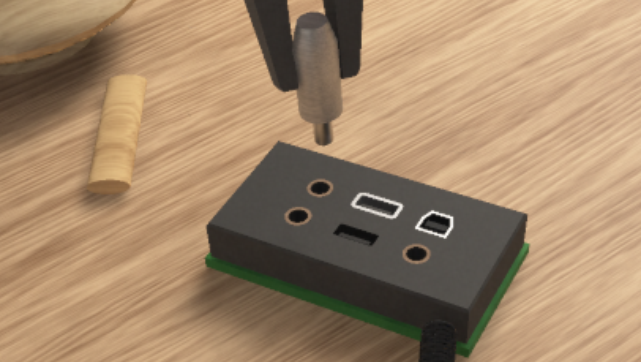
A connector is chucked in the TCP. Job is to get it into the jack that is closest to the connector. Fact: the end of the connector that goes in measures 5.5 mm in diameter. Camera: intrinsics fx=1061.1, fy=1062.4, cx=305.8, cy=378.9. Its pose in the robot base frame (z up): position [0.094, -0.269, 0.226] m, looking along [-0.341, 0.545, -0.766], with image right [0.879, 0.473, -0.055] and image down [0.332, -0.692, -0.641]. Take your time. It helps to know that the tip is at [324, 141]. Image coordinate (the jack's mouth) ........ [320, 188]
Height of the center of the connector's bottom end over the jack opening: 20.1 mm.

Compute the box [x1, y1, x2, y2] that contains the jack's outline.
[310, 181, 329, 194]
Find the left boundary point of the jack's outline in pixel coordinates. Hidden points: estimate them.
[310, 188]
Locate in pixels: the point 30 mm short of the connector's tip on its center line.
[314, 50]
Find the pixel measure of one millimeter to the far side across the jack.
2.2
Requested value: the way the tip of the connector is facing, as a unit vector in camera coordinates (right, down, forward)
[0.10, 0.63, 0.77]
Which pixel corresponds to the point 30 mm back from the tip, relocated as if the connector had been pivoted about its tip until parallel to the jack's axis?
[319, 49]
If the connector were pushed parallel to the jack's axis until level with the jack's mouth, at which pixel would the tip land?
[327, 196]
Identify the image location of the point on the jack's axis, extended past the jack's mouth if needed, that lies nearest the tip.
[316, 133]
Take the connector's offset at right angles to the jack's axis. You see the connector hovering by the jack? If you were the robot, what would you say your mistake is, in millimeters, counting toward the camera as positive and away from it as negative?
+4 mm
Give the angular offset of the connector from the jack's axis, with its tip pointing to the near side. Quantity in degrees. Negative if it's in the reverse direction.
-1
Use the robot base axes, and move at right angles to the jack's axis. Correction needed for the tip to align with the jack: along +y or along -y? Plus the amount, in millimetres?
+y, 2 mm
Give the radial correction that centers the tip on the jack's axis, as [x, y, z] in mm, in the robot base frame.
[-3.6, 2.4, 0.0]
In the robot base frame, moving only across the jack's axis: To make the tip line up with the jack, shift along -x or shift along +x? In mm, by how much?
-x, 4 mm
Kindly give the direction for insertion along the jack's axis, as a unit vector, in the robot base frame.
[0.00, 0.00, -1.00]
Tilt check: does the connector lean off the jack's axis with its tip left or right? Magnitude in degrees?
Right, 2 degrees
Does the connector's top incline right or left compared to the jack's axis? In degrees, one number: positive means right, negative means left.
-2
